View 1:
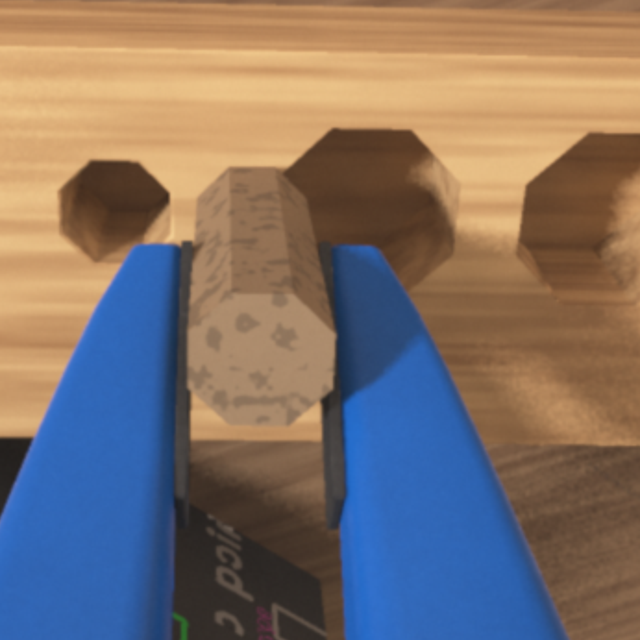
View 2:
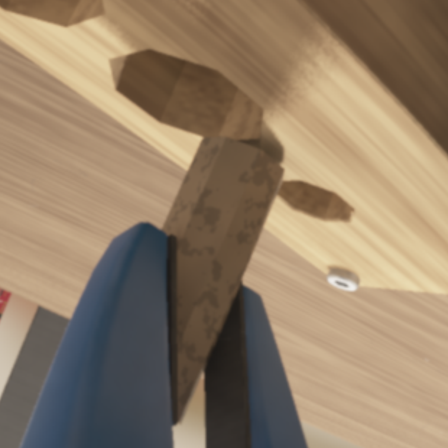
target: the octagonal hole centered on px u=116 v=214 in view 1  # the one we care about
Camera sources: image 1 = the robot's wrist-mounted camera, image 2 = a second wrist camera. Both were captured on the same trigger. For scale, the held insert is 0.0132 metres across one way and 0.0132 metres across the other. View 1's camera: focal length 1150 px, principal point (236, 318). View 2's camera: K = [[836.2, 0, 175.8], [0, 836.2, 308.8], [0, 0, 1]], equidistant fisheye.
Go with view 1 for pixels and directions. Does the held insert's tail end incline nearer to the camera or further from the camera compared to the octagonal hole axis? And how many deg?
nearer, 2°
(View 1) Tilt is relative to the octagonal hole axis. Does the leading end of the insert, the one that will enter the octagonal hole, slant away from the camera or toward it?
away
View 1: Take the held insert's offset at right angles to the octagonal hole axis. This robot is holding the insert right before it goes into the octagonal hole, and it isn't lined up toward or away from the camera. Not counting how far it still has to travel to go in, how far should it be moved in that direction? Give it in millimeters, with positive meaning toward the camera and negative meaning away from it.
-1.9 mm
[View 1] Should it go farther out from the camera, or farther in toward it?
Farther out from the camera, 1.9 mm.
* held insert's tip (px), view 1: (251, 218)
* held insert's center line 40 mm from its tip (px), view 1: (260, 360)
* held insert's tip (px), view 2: (243, 159)
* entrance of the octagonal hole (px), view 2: (313, 201)
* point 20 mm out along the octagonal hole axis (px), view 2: (272, 313)
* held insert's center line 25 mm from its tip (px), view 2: (178, 309)
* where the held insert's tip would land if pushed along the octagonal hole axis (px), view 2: (247, 149)
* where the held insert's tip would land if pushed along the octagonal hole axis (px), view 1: (250, 213)
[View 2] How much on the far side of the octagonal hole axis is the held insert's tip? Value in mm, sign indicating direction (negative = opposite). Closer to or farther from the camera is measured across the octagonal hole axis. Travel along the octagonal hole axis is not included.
-10.9
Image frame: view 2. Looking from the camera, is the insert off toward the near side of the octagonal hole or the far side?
Near side
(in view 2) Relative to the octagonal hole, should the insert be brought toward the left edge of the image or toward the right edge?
It should be brought toward the right edge.
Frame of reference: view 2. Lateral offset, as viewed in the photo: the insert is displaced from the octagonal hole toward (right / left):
Left
